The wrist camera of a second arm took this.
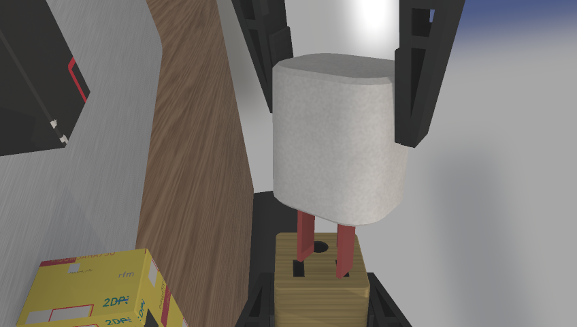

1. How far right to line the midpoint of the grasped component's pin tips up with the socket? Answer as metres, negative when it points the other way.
-0.0043

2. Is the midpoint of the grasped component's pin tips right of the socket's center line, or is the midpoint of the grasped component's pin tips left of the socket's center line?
Right

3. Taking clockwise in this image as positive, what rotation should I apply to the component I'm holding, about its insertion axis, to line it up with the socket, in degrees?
-36.7°

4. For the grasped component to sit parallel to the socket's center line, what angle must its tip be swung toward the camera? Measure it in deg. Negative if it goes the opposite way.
-1.0

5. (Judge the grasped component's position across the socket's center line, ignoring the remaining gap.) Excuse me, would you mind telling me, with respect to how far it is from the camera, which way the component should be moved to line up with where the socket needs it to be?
Farther from the camera
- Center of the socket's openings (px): (319, 257)
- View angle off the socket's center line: 54.9 degrees
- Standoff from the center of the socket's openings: 0.0047 m
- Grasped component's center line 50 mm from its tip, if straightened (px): (342, 83)
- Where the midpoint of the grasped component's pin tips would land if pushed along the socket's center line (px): (333, 270)
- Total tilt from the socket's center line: 1.0 degrees
